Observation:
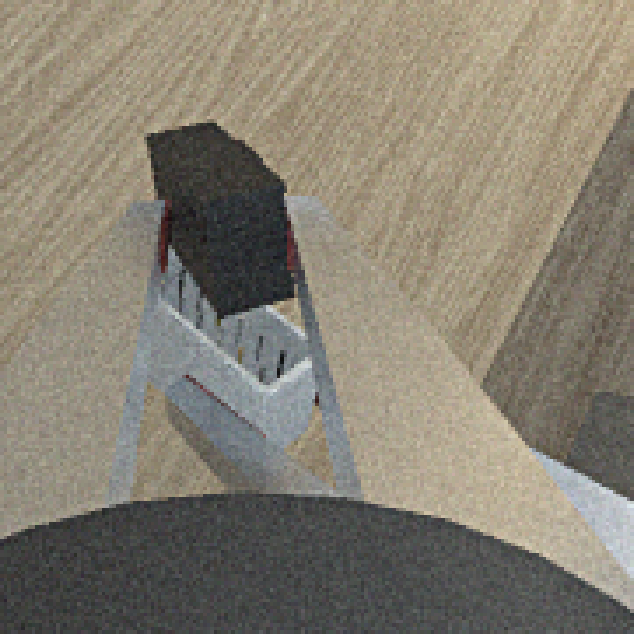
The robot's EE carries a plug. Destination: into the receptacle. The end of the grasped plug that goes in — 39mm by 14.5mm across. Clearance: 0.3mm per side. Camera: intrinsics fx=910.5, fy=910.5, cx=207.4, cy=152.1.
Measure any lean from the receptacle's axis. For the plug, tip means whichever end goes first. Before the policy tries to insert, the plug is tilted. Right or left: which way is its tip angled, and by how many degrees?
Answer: Right, 15 degrees
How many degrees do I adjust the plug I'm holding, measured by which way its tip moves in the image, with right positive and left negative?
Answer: -15°
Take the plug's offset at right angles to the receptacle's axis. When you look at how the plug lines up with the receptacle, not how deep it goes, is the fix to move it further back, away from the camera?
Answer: Yes
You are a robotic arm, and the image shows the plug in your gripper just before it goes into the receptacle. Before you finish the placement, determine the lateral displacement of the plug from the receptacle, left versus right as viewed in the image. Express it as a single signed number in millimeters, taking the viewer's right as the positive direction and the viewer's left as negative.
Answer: -1 mm
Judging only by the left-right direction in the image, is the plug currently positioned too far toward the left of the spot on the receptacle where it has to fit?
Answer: Yes
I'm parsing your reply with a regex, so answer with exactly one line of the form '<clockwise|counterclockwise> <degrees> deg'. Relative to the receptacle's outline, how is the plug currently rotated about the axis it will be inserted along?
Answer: clockwise 26 deg
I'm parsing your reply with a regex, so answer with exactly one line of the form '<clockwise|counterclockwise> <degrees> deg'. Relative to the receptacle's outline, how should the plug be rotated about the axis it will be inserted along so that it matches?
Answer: counterclockwise 26 deg
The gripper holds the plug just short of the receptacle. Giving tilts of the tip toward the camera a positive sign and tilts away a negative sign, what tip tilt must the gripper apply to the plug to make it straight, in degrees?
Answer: -13°
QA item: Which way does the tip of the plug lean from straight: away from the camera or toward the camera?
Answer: The tip leans 13° toward the camera.
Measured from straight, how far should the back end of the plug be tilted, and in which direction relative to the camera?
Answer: 13°, toward the camera
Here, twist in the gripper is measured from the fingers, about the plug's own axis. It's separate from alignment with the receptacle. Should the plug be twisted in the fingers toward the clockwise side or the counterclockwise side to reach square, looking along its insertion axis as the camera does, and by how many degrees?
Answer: the clockwise side, 18 degrees
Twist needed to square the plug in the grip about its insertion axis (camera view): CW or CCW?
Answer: CW
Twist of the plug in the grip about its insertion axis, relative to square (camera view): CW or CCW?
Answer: CCW
